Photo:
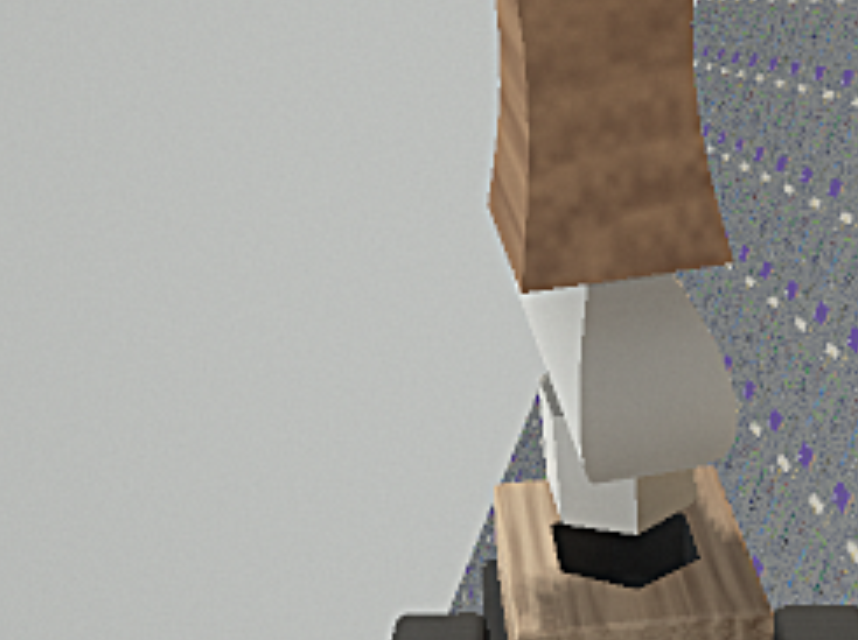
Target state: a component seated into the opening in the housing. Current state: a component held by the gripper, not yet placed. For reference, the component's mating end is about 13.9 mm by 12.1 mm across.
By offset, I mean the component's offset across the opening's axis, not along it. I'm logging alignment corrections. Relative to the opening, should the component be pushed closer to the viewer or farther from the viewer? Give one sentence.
It should be pushed closer to the viewer.

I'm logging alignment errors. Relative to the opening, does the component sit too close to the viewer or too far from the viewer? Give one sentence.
It sits too far from the viewer.

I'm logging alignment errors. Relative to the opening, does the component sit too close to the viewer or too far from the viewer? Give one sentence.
It sits too far from the viewer.

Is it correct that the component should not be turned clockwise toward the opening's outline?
No

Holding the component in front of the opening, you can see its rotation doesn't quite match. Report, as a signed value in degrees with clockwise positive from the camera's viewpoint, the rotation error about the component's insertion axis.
-3 degrees

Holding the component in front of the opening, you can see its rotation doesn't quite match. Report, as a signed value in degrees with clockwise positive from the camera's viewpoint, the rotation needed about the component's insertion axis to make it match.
+3 degrees

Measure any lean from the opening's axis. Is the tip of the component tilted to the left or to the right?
The tip is tilted to the right.
